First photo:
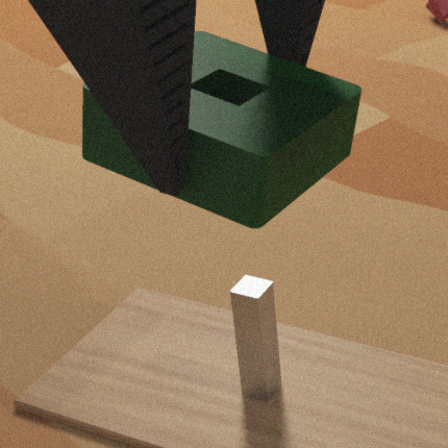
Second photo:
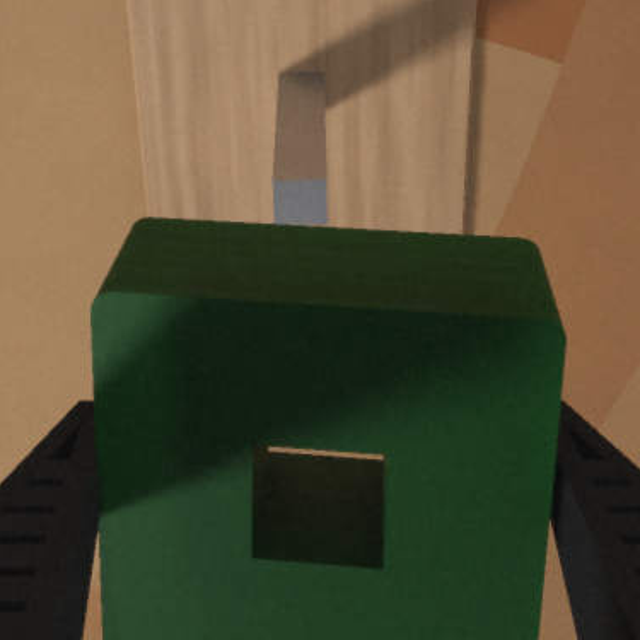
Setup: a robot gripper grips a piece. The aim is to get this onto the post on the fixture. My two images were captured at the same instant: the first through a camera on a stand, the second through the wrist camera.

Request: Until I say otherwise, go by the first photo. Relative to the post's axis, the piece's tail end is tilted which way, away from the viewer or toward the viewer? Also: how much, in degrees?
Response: toward, 2°
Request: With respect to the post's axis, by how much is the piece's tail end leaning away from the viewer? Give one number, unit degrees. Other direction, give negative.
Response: -2
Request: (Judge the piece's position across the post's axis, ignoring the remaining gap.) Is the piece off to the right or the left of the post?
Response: It's off to the left.
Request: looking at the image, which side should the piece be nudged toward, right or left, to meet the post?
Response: right
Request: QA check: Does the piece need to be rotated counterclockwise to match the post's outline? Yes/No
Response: Yes
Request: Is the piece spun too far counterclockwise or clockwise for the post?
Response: Clockwise
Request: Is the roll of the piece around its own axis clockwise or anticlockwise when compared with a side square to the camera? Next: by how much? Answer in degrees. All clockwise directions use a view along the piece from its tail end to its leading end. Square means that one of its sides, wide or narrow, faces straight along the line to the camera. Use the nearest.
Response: clockwise, 30°
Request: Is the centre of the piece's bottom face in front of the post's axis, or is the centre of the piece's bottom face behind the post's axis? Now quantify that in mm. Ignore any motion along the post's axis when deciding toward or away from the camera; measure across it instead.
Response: in front, 1.8 mm
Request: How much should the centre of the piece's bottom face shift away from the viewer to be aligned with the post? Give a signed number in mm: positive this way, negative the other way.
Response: 1.8
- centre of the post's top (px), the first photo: (251, 286)
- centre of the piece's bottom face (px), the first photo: (222, 155)
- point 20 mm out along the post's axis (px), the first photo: (245, 220)
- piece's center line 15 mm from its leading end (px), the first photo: (227, 98)
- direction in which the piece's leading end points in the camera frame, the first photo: [-0.16, 0.81, 0.56]
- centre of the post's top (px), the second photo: (300, 202)
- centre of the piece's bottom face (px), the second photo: (327, 405)
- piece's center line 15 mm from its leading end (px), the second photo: (320, 489)
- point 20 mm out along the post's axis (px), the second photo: (298, 286)
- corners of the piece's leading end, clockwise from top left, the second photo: (130, 214), (542, 237), (512, 585), (138, 552)
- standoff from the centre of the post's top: 39.6 mm
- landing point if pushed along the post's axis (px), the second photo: (323, 214)
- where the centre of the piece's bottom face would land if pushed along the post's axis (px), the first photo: (237, 291)
